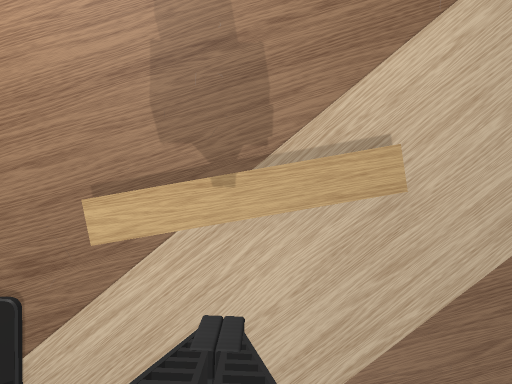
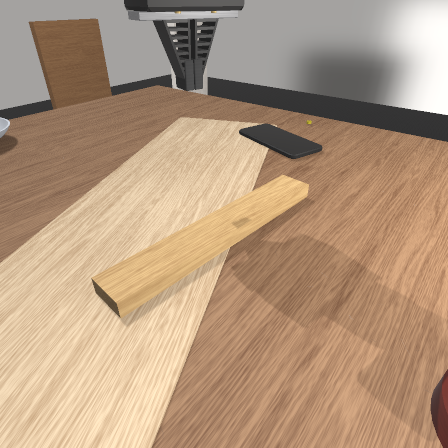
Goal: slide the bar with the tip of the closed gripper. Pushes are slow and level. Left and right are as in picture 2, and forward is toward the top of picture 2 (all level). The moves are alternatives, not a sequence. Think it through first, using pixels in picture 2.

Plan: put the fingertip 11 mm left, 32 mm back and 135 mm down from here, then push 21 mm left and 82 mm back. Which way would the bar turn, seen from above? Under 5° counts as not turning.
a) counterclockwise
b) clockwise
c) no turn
Center of mass: (222, 228)
Path: (184, 222) to (152, 273)
Looking along the push, its line passes 44 mm right of the center of mass.
Pushing on the right turns it counterclockwise.
Answer: a

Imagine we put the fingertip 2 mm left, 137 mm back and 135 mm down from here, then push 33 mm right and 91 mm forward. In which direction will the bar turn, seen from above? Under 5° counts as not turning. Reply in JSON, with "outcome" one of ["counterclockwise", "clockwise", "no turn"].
Center of mass: (222, 228)
Path: (183, 291) to (221, 229)
The line of the push goes through the center of mass.
The fingertip meets that side 66° from head-on, so it slides along it, and the force ends up left of the center of mass.
That turns it clockwise.
Answer: {"outcome": "clockwise"}

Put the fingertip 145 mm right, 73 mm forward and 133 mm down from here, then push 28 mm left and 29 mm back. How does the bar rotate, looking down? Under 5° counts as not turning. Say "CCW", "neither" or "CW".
Center of mass: (222, 228)
Path: (305, 178) to (288, 188)
The line of the push goes through the center of mass.
That leaves almost no lever to turn it.
Answer: neither
